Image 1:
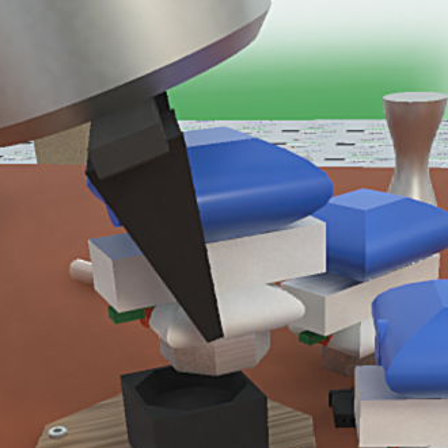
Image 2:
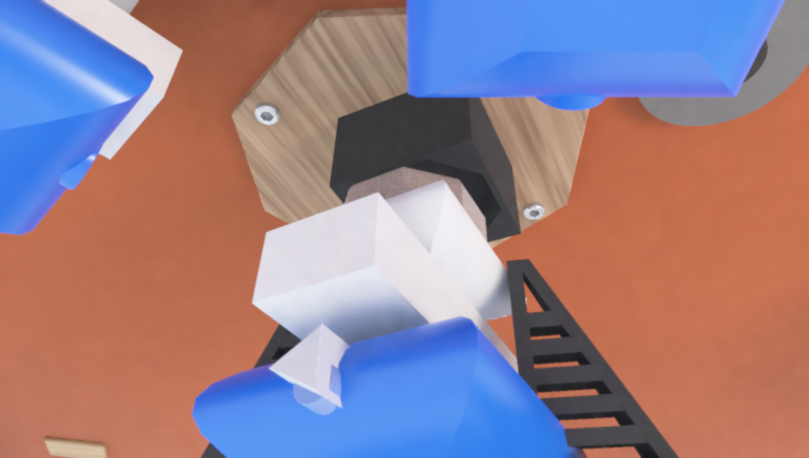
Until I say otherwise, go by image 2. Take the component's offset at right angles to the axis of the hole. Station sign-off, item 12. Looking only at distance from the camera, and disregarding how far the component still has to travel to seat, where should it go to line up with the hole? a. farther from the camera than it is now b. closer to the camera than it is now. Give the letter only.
a
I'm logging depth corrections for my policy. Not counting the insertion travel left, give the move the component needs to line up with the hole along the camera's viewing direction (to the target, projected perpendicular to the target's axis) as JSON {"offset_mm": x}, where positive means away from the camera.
{"offset_mm": 7.1}
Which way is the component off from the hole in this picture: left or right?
left
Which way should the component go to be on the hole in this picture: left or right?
right
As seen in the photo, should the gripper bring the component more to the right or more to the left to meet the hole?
It should bring it more to the right.
